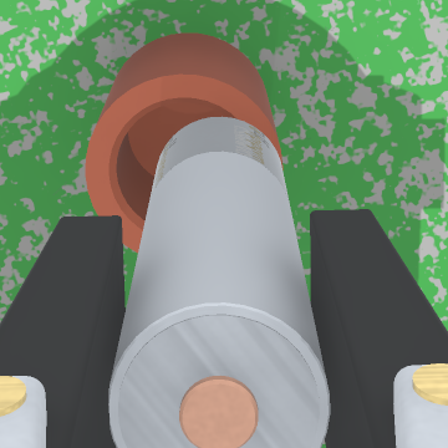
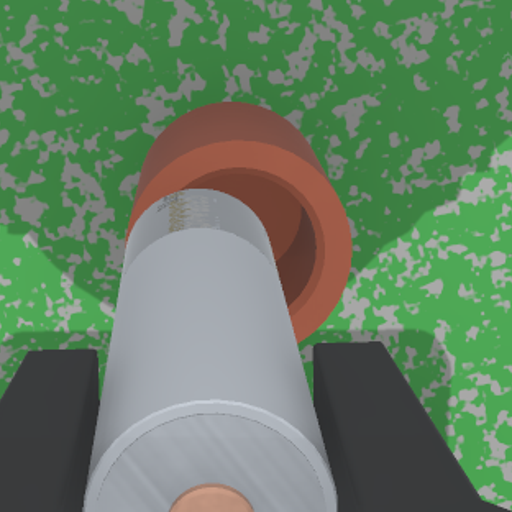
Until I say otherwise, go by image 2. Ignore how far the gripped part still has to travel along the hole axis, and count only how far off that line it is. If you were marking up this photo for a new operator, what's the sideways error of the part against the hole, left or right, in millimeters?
Left, 5.9 mm

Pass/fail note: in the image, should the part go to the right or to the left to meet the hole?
To the right

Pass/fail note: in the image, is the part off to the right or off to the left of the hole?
Off to the left
